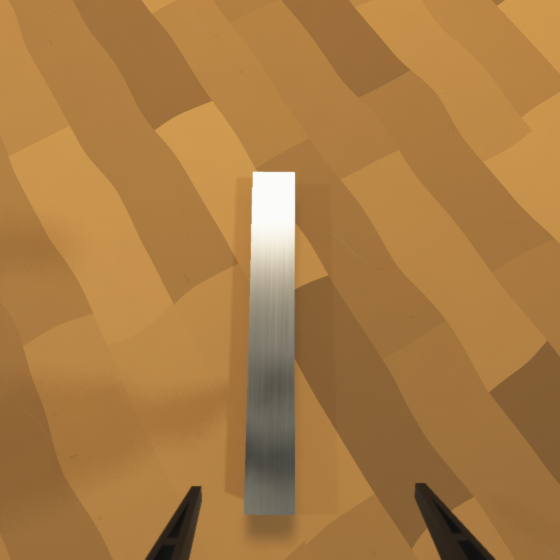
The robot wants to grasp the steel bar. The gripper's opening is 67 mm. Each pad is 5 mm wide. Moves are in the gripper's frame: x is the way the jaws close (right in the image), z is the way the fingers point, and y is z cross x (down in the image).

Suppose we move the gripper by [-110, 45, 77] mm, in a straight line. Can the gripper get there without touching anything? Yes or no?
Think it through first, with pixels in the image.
Path of the gripper's tip: [308, 491] to [85, 462]
Height above the table: 108 mm to 20 mm
Nothing is in the way.
Answer: Yes

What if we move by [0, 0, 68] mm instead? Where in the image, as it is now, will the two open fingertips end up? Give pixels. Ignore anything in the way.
[227, 390] and [365, 389]

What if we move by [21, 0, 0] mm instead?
[269, 492] and [481, 489]

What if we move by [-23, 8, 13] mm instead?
[142, 487] and [335, 484]

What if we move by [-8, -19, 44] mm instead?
[200, 375] and [362, 373]
